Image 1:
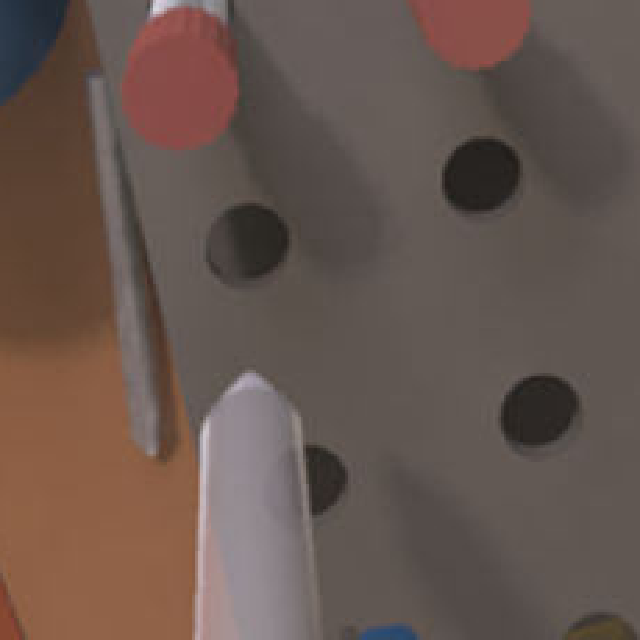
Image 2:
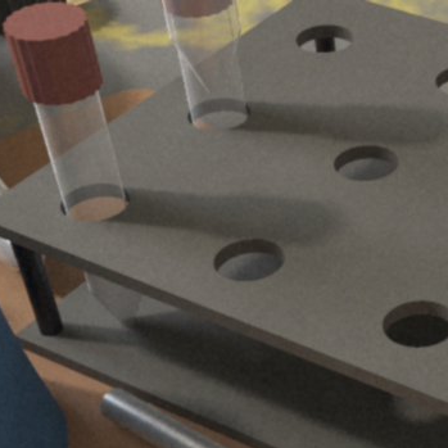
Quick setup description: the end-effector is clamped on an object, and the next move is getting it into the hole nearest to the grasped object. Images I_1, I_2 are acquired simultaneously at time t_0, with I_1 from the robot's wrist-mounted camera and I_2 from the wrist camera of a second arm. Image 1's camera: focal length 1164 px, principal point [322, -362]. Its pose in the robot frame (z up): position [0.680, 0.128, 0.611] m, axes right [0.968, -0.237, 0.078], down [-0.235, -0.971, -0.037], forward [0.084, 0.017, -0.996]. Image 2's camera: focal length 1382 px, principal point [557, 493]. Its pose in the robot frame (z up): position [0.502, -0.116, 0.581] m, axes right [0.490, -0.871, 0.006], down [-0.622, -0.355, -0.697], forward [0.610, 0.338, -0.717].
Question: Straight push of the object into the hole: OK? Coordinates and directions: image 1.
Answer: Yes. It's lined up and straight, so guide it straight in.
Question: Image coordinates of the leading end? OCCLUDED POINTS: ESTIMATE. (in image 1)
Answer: [250, 383]
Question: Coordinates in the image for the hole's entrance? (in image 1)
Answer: [248, 246]
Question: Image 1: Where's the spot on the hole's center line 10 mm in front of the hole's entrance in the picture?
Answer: [249, 279]
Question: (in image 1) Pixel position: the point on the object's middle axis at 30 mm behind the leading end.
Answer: [255, 561]
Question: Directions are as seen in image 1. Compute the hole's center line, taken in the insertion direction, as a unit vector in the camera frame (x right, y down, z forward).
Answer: [-0.08, 0.04, 1.00]
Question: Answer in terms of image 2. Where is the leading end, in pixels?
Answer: [216, 89]
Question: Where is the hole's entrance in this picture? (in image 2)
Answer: [249, 259]
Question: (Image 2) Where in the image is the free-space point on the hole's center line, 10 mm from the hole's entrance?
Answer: [241, 215]
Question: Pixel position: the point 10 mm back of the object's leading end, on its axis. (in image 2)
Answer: [206, 35]
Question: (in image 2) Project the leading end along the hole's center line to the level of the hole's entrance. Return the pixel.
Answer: [248, 260]
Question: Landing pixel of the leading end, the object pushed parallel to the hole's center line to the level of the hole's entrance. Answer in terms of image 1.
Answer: [246, 247]
